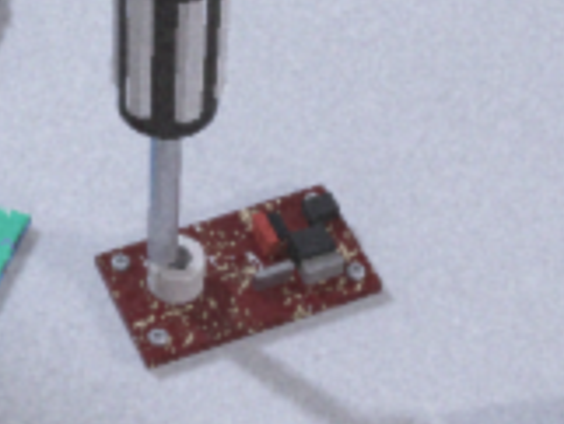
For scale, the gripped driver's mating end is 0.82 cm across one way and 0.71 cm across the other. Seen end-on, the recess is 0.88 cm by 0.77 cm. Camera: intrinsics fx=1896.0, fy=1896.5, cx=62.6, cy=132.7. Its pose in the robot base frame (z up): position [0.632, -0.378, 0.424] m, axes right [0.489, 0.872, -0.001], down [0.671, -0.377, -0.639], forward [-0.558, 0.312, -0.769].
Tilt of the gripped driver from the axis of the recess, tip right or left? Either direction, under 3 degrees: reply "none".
none
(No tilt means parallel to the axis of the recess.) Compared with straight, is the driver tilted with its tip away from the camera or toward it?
It's tilted with its tip toward the camera.
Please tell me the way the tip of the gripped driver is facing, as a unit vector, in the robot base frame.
[0.05, -0.01, -1.00]
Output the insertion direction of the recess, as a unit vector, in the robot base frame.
[0.00, 0.00, -1.00]
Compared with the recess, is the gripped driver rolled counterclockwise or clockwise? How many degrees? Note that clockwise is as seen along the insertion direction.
Hard to tell from this view: somewhere between 25 degrees clockwise and 8 degrees counterclockwise. I'd look again from closer, or from another side.
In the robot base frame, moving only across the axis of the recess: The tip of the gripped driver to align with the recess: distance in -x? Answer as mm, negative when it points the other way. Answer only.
-1
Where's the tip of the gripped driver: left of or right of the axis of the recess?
left
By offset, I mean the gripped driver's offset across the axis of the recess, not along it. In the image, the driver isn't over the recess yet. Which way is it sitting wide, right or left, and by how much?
Left, 4 mm
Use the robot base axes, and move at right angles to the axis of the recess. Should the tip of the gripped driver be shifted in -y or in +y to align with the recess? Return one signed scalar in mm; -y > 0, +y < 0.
-4
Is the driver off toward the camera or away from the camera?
toward the camera
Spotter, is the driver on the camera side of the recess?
Yes
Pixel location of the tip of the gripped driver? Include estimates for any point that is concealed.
(162, 256)
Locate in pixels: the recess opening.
(177, 257)
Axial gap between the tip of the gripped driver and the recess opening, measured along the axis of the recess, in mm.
3 mm
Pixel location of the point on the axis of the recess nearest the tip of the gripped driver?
(177, 251)
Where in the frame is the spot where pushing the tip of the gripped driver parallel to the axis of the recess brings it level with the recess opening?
(161, 262)
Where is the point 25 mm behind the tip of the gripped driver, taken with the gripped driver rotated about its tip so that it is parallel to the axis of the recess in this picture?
(166, 198)
